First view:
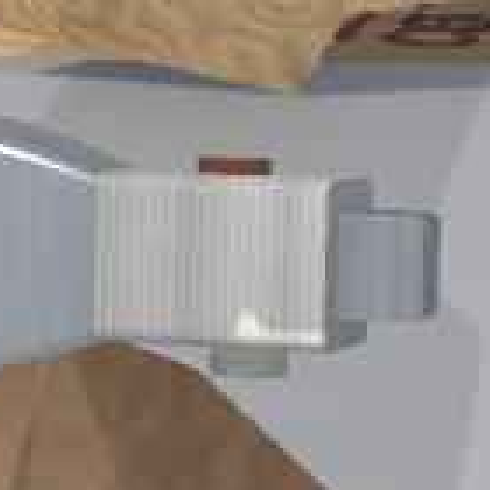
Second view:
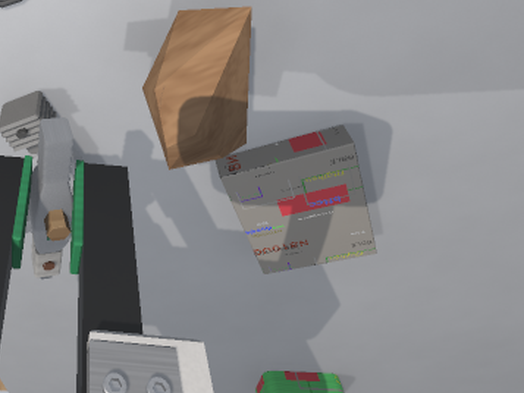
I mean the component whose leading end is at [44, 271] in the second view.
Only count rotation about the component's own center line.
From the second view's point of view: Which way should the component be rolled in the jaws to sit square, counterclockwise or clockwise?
clockwise
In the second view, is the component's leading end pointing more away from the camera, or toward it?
away
